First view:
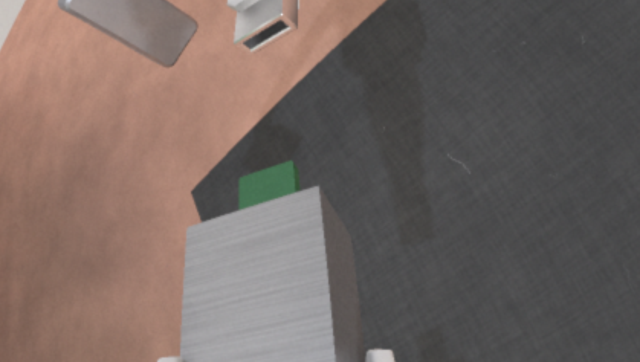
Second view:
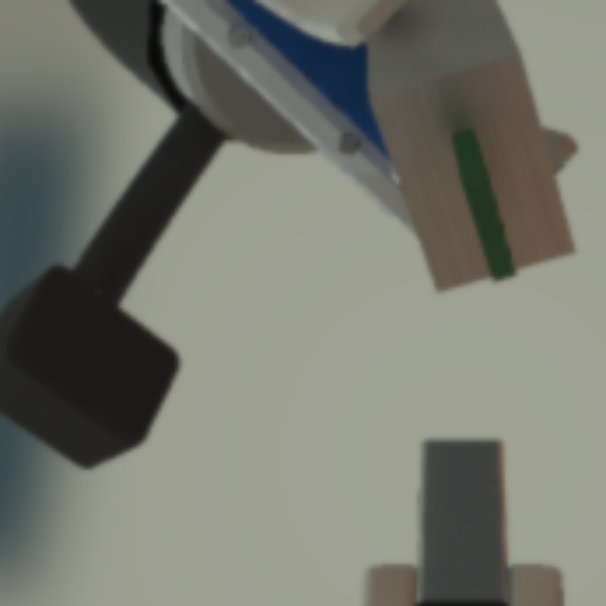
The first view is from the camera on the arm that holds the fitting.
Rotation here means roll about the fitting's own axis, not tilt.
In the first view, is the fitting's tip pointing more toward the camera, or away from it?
Away
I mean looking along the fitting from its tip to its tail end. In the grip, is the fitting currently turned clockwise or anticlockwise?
Clockwise
